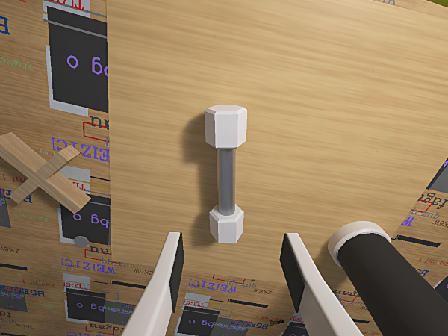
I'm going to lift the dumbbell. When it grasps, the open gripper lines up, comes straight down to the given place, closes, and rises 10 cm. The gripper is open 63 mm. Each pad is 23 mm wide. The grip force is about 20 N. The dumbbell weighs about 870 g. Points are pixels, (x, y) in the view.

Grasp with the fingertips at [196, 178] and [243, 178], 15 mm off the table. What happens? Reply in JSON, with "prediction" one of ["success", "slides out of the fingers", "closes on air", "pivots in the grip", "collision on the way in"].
{"prediction": "success"}
